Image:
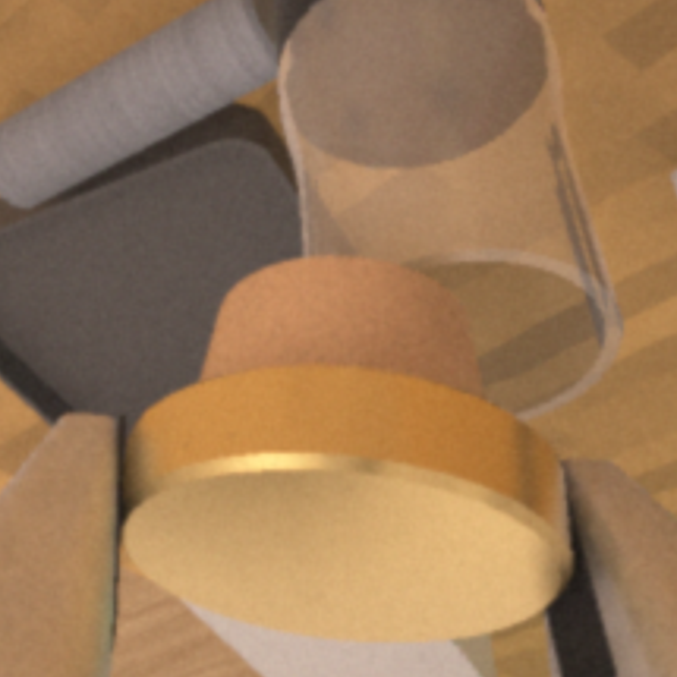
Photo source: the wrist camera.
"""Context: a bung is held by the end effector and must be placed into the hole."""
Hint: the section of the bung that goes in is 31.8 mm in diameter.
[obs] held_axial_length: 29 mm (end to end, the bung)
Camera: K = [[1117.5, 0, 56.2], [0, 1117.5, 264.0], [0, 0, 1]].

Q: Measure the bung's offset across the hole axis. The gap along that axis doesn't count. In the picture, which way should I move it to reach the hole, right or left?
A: right
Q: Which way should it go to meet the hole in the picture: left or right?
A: Right
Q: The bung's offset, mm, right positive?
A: -13.3 mm
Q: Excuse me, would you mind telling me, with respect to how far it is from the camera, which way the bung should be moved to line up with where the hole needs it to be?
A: Farther from the camera
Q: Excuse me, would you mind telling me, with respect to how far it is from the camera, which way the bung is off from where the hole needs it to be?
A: Too near the camera
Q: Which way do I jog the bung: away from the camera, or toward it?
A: away
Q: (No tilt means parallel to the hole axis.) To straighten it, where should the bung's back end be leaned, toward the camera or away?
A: It should be leaned toward the camera.
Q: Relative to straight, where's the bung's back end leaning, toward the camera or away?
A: It's leaning away from the camera.
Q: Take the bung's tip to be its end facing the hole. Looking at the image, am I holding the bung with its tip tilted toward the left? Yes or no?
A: No
